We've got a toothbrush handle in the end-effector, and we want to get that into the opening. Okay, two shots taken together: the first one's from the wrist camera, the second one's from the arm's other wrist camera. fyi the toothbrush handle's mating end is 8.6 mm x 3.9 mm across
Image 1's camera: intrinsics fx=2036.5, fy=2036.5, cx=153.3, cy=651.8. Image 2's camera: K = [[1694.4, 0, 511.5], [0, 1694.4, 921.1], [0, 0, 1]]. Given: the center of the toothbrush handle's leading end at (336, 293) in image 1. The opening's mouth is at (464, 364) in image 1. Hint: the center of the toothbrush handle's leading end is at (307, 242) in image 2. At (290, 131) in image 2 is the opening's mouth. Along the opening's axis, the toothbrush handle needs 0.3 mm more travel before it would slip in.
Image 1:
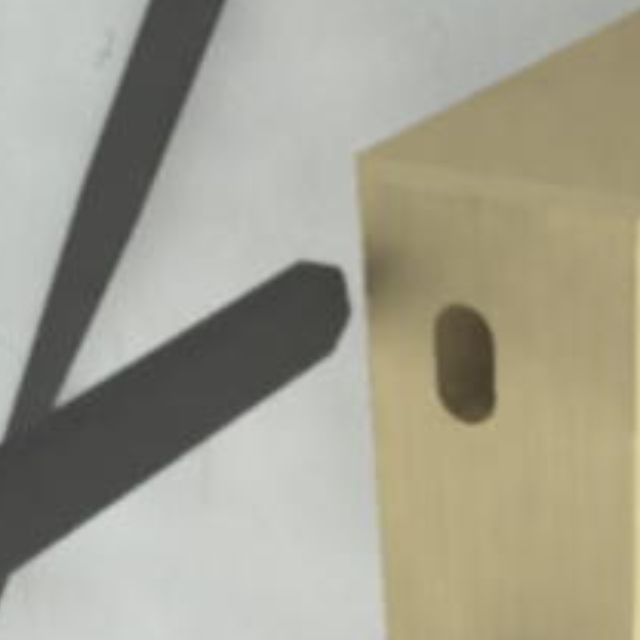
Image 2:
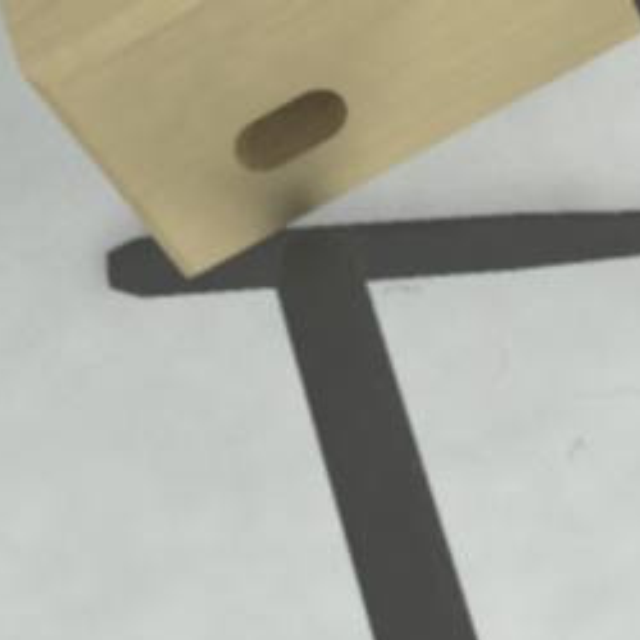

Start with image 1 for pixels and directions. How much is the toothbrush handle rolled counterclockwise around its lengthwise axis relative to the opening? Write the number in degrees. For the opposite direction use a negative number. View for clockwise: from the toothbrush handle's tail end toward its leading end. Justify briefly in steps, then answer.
Across its leading end, its midline runs from (331, 264) to (341, 322)
Matched to the opening, that would run from (335, 264) to (338, 322)
So it's rolled about 8° counterclockwise
Final answer: 8
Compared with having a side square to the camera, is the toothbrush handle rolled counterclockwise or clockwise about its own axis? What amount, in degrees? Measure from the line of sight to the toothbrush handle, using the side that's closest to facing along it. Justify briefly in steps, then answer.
Across its leading end, its midline runs from (331, 264) to (341, 322)
Square to the camera, that would run from (320, 267) to (353, 319)
So it's rolled about 27° clockwise
Final answer: 27° clockwise
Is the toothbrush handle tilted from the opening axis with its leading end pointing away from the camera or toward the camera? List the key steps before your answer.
Leading end at (336, 293)
30 mm back along its center line: (129, 427)
If it were straight, that would be at (95, 432)
The difference has a component of 30.1 px toward the camera
At about 8.53 px/mm, that's 30.1 / 8.53 = 3.5 mm
Its tail end leans asin(3.5 / 30) = 7° that way, so its leading end points away from the camera
Final answer: Away
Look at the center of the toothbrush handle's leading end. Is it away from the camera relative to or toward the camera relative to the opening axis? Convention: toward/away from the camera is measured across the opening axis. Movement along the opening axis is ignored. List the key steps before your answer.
Image 1: leading end at (336, 293), opening at (464, 364)
Image 2: leading end at (307, 242), opening at (290, 131)
Let g be the gap along the axis, d the offset away from image 1's camera, and s the offset downward in image 1
s ≈ -10.5 mm
In image 1 it looks 5.7 mm out along the axis: 0.66 g + 0.75 d + 0.04 s = 5.7
In image 2 it looks -2.2 mm across the axis (right is positive): 0.69 d + 0.73 s = -2.2
Solving: g = 0.3 mm, d = 7.9 mm
Final answer: Away
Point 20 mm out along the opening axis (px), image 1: (314, 462)
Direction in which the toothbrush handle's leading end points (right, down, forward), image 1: [0.57, -0.45, 0.69]
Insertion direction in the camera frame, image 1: [0.66, -0.45, 0.60]
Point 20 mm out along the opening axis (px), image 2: (360, 312)
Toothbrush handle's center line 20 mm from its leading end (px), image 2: (355, 403)
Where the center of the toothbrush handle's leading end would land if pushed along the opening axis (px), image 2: (306, 240)
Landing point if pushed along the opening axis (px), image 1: (339, 292)
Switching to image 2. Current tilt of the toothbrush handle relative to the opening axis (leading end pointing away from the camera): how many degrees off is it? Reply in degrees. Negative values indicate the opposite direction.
6
